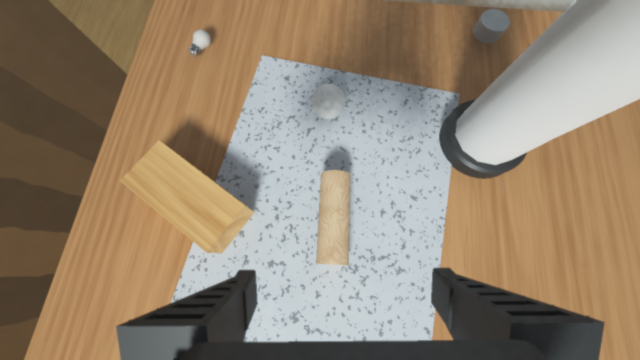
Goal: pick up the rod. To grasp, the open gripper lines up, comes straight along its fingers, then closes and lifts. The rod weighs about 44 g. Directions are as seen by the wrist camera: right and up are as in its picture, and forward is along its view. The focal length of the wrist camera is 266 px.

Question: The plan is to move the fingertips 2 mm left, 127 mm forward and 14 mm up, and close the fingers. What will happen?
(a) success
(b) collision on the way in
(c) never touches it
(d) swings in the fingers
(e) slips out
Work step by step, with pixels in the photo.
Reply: Open fingertips: [285, 221] and [375, 220]
Their height above the table: 21 mm
Way in: clear.
The fingers overlap it by 16 mm from their tips.
Width at the pads: 31 mm
Once gripped, the pads press on it about 10° from head-on.
Weight: about 44 g
Center of mass: [334, 217]
The pads can hold that.
Answer: a
